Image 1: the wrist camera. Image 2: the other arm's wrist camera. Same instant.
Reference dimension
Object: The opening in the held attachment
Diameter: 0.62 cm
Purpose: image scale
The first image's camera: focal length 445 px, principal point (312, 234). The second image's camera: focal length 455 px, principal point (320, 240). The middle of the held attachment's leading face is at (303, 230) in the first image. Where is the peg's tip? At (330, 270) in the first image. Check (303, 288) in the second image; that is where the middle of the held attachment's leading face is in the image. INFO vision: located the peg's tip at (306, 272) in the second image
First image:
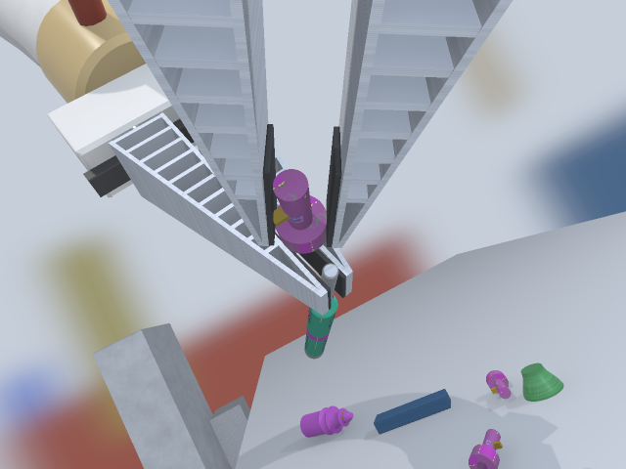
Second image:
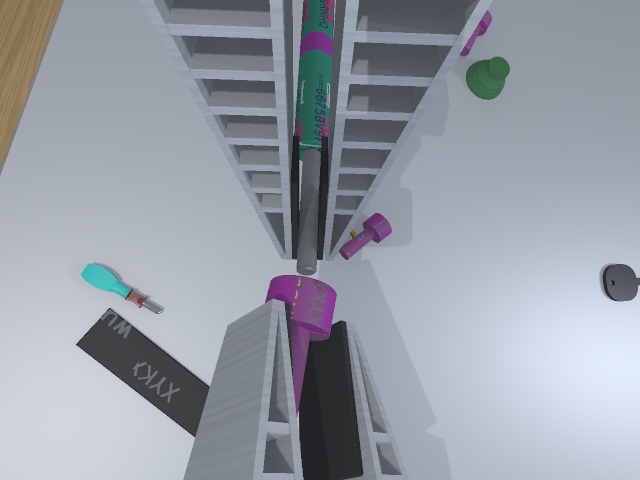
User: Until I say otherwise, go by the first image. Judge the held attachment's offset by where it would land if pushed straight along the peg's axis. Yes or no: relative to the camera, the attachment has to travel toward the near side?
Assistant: Yes

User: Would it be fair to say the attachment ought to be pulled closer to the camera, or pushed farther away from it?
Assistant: pulled

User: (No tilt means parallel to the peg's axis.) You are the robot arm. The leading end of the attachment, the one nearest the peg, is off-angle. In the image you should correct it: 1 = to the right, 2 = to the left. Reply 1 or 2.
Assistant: 2

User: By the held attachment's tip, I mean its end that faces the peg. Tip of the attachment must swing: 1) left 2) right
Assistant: 1

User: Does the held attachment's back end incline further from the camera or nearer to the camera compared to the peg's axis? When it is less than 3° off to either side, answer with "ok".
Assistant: nearer

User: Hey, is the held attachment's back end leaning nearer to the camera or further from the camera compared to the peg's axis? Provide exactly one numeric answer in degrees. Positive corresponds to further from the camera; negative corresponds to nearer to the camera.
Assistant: -6

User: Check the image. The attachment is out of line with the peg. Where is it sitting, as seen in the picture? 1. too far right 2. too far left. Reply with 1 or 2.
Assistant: 2

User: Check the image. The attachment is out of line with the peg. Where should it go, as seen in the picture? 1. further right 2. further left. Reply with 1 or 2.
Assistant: 1
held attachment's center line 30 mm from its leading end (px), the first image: (292, 192)
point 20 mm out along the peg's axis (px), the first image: (335, 248)
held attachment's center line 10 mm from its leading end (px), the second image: (295, 327)
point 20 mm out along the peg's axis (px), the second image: (303, 342)
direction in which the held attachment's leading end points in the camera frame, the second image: [0.18, -0.88, 0.44]
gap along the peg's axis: 10.1 mm
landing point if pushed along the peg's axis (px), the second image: (305, 251)
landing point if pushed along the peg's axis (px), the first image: (303, 242)
